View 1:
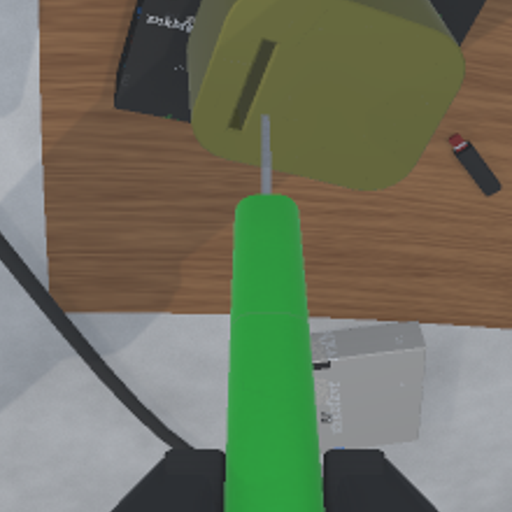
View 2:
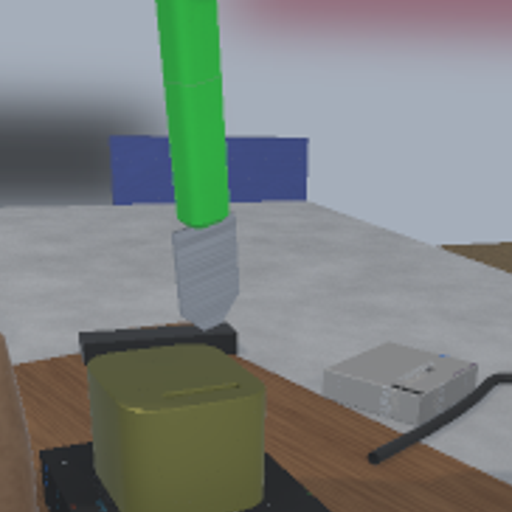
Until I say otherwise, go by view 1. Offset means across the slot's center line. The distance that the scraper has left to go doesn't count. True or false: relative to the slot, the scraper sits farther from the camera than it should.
True
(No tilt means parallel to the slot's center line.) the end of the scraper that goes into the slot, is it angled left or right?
right
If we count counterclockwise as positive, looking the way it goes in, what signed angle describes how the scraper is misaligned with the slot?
19.3°
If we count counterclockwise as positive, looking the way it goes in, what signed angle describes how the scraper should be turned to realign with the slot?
-19.3°
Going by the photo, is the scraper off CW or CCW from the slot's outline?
It's off 19.3° CCW.
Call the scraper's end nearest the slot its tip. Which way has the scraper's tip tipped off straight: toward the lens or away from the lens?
Away from the lens, by 10.0°.
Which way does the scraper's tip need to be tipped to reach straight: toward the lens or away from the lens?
Toward the lens, by 10.0°.
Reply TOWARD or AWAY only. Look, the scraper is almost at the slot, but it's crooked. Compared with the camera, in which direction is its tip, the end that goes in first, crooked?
AWAY
